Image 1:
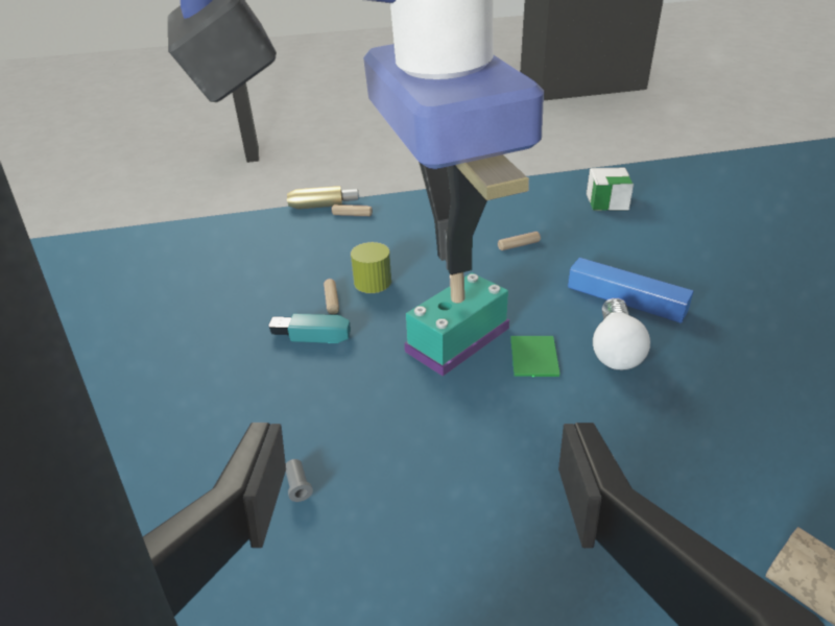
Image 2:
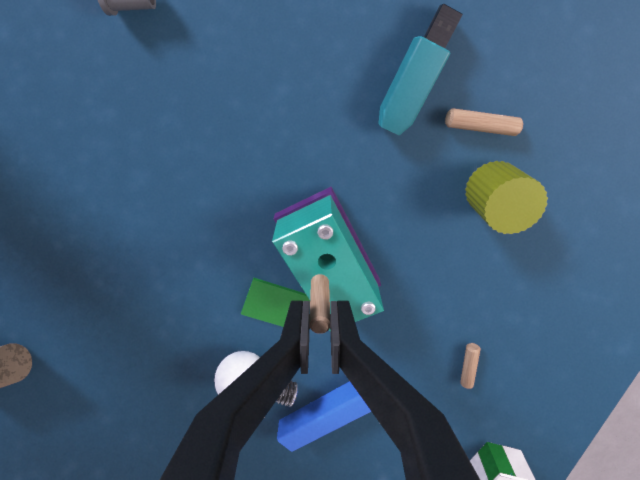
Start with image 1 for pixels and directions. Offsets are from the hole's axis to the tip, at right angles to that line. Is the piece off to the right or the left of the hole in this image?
The right
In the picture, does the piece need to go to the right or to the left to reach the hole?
It needs to go to the left.
